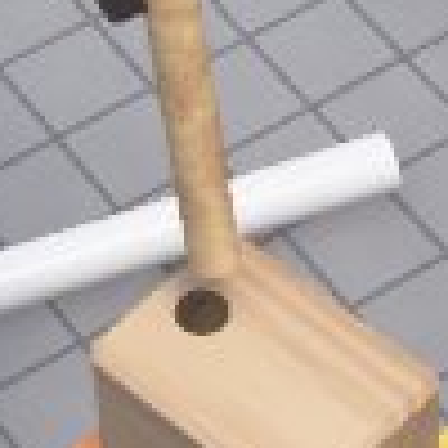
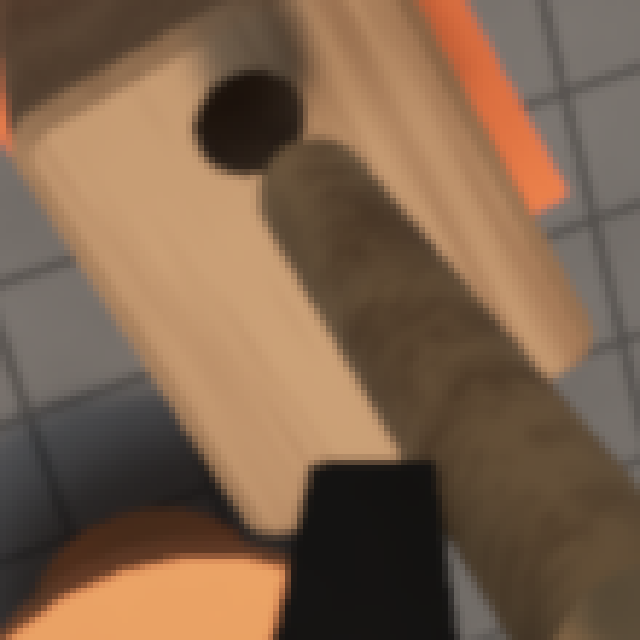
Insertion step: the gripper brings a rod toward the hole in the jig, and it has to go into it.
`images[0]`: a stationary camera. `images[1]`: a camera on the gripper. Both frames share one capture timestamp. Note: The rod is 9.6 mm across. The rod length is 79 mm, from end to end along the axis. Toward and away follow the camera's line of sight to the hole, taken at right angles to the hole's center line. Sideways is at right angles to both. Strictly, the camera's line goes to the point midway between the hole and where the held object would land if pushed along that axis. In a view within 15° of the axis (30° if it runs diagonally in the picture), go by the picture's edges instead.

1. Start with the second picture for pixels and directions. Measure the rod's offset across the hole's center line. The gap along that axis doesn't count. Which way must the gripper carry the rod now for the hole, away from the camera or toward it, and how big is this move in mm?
Toward the camera, 1.2 mm.
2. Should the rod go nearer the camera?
Yes
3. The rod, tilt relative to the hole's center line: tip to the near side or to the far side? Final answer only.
far side
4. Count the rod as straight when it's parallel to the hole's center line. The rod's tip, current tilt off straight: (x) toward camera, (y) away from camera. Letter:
y
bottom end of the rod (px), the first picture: (214, 259)
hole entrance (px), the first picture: (202, 312)
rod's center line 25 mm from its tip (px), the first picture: (195, 146)
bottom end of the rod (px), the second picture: (315, 194)
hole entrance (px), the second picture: (250, 123)
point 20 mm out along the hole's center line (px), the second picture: (296, 233)
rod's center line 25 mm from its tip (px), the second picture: (382, 289)
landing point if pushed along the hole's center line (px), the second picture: (282, 122)
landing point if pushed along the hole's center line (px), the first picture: (218, 308)
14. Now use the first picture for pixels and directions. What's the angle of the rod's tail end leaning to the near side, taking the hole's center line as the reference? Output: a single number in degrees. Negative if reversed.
-12
